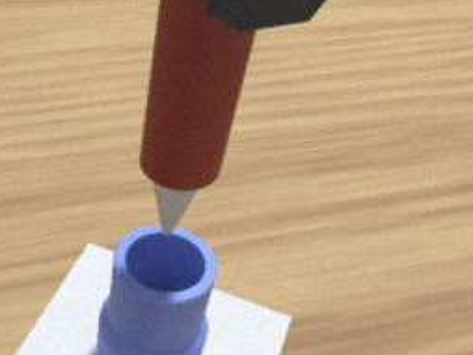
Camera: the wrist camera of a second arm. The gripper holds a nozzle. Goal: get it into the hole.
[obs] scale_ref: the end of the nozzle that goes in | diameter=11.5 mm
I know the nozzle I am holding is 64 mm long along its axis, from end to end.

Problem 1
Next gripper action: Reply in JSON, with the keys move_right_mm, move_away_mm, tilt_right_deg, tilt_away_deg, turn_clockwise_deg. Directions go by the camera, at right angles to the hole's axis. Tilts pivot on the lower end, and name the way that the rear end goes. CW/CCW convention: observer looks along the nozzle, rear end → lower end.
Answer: {"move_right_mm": 1.0, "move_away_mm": -0.6, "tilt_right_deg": 0, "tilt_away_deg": 0, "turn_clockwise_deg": 0}
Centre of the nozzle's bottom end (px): (166, 231)
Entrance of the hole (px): (165, 261)
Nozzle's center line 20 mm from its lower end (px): (180, 159)
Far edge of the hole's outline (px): (170, 233)
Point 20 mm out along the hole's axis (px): (178, 196)
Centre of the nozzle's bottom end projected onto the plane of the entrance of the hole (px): (161, 258)
